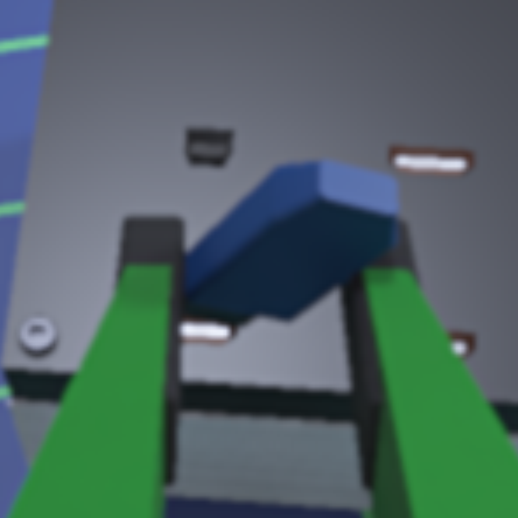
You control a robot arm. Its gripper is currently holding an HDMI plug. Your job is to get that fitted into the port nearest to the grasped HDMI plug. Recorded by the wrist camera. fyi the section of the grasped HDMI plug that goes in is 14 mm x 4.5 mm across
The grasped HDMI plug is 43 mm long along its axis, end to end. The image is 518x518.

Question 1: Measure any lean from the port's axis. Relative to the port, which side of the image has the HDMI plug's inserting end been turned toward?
Left

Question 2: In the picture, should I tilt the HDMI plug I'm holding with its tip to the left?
No

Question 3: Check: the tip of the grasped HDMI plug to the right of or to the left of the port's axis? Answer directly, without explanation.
Right

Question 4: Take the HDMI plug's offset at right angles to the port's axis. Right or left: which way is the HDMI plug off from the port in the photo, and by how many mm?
Right, 3.1 mm

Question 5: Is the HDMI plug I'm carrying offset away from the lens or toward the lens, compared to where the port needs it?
It's offset toward the lens.

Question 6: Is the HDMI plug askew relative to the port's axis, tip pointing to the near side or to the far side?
Far side

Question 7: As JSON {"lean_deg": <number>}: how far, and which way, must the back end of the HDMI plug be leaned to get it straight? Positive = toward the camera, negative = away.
{"lean_deg": -2}

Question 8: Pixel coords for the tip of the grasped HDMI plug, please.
(213, 309)

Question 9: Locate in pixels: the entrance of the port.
(193, 328)

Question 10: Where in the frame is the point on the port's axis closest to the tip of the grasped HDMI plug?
(192, 274)

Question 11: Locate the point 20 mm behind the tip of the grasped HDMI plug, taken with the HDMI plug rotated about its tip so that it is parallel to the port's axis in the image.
(214, 246)

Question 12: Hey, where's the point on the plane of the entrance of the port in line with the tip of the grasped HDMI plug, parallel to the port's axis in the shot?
(212, 361)
